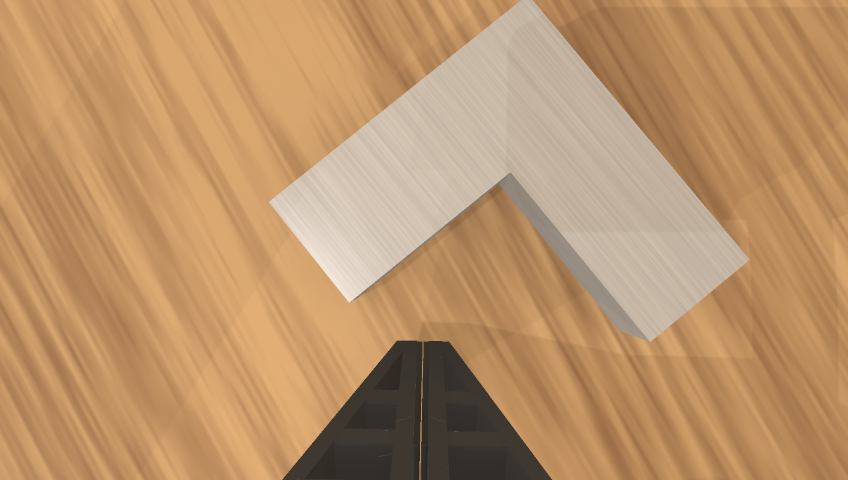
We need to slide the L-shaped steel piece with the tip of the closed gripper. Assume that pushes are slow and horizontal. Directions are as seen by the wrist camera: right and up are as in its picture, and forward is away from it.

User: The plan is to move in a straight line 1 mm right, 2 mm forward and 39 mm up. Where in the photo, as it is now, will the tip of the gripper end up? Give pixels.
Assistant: (427, 191)

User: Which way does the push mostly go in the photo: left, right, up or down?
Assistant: up

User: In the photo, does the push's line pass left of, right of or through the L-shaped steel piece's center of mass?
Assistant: Left of it

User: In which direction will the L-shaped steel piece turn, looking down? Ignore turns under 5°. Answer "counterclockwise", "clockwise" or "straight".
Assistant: clockwise
